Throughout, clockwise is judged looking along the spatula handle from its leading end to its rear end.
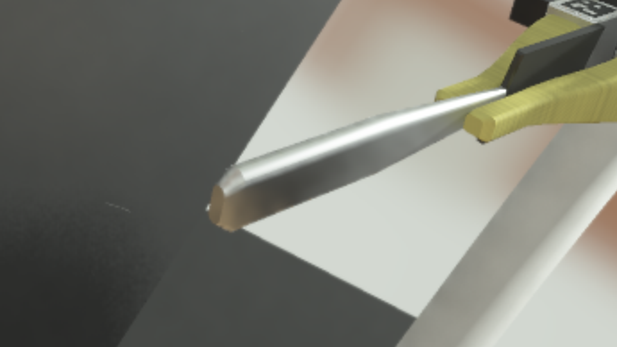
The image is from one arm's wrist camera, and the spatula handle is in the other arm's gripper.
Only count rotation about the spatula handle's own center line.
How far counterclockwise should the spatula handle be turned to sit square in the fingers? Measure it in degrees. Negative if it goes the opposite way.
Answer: 7.0
